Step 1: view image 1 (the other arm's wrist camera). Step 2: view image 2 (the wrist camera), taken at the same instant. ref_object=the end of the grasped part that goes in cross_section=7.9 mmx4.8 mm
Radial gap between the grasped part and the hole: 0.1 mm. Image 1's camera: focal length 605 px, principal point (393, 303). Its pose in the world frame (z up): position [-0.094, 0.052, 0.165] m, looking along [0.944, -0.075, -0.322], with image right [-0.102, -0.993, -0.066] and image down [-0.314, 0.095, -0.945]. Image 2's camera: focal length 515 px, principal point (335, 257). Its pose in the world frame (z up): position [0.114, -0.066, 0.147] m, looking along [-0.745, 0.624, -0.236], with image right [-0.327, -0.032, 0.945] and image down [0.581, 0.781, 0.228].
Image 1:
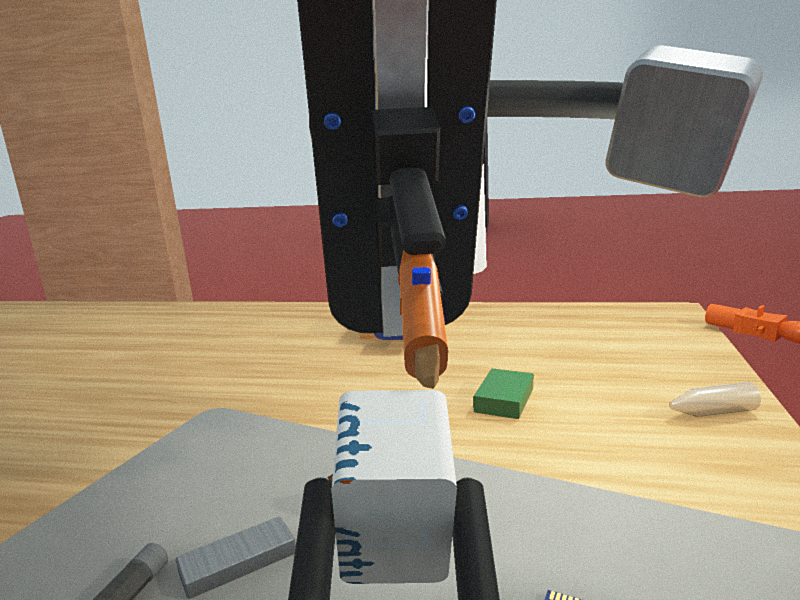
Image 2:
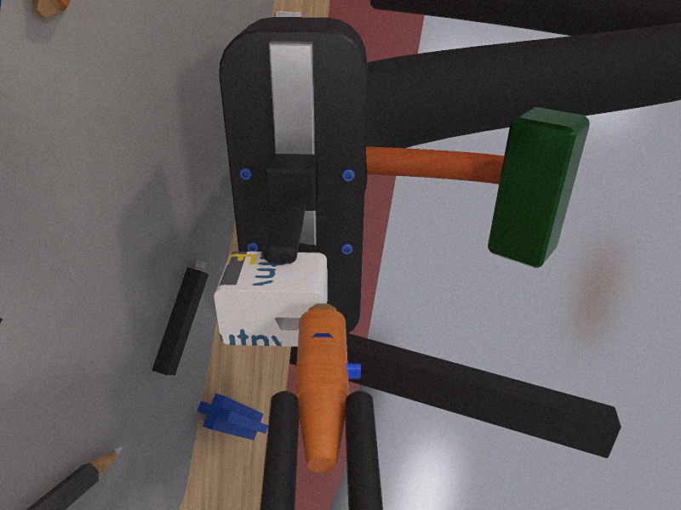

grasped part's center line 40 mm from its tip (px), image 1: (417, 266)
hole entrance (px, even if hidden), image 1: (384, 427)
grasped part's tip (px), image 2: (322, 306)
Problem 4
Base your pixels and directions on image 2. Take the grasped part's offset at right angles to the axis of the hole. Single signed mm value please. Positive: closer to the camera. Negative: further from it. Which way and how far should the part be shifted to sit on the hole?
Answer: -10
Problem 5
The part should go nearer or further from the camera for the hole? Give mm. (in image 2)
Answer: Further, 10 mm.
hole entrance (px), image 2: (288, 324)
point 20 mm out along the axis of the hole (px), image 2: (280, 373)
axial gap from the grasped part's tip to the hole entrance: 2 mm
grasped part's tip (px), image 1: (428, 382)
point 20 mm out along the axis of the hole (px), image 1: (384, 362)
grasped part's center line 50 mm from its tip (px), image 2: (321, 459)
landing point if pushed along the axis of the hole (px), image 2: (322, 301)
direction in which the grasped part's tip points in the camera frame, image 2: [-0.02, -0.55, 0.84]
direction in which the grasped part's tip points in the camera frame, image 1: [0.03, 0.62, -0.78]
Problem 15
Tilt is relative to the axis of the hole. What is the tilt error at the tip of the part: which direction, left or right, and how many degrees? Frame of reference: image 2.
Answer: Left, 2.9°
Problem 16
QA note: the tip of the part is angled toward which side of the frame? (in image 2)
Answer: Left
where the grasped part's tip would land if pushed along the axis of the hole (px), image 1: (429, 390)
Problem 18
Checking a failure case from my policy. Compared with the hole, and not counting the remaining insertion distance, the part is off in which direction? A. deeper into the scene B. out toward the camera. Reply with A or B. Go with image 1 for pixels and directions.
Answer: B
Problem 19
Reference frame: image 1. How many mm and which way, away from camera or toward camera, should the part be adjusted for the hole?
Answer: 10 mm away from the camera.
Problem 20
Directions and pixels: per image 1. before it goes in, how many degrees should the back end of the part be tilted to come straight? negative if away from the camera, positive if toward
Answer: -2.9°
